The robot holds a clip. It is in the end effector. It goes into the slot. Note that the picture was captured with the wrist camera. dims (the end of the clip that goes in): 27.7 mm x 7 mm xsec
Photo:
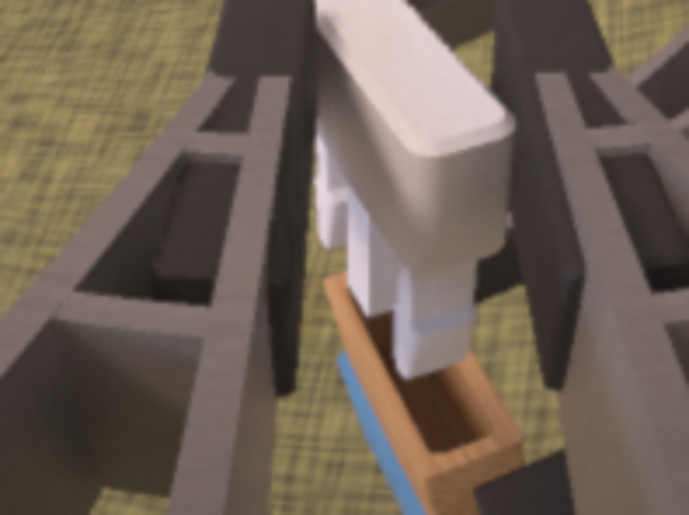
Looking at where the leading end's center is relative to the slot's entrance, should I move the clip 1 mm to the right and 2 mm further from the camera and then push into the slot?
Not yet. That move goes the wrong way. Swing the clip's back end 9° to the left and 7° nearer to the camera, pivoting on its leading end. Roll it 3° clockwise, as seen from its back end. Move the clip 1 mm to the right and 2 mm nearer to the camera. Then guide it straight in.
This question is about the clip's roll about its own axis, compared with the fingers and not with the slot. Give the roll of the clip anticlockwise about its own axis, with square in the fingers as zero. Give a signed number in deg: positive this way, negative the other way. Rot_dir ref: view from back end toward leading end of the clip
+22
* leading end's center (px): (388, 294)
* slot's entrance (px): (415, 356)
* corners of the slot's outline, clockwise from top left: (343, 285), (401, 265), (499, 432), (431, 458)
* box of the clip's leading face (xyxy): [318, 221, 468, 379]
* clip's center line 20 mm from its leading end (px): (391, 170)
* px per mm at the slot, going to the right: 8.7
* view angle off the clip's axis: 42°
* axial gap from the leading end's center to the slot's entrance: 13 mm
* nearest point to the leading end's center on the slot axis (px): (404, 305)
